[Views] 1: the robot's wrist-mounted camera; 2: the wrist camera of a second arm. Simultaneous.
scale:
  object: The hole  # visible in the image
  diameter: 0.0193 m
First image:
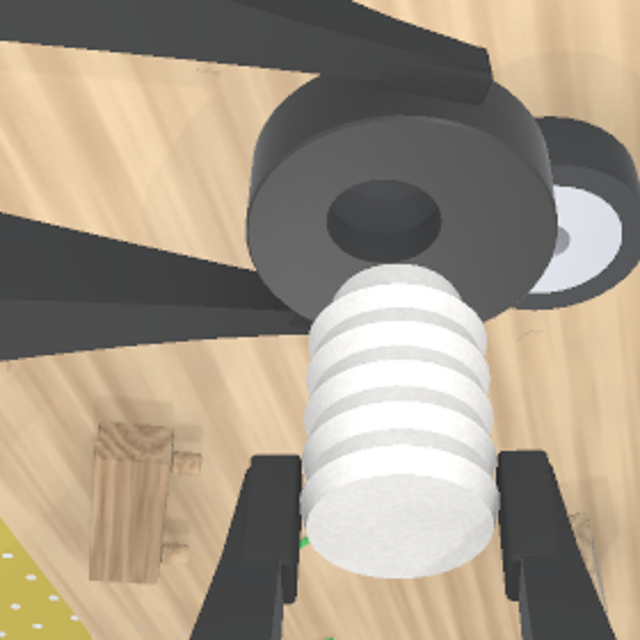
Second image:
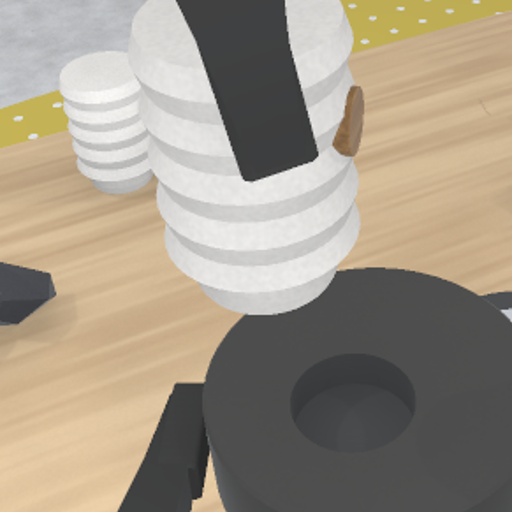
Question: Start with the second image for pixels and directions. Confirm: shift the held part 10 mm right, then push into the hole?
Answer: Yes. It's already straight, so go ahead.
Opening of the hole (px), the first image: (384, 222)
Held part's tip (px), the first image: (397, 307)
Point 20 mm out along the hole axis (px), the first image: (384, 310)
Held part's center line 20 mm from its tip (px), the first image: (398, 417)
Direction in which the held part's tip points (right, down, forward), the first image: [-0.02, -0.69, 0.72]
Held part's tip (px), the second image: (267, 266)
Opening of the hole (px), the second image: (352, 400)
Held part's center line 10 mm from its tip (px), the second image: (260, 208)
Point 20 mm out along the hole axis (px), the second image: (348, 306)
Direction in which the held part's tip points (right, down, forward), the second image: [0.03, 0.79, 0.62]
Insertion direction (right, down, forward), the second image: [0.03, 0.79, 0.62]
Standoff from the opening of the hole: 29 mm
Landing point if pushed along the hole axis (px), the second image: (284, 407)
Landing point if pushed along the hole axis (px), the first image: (395, 176)
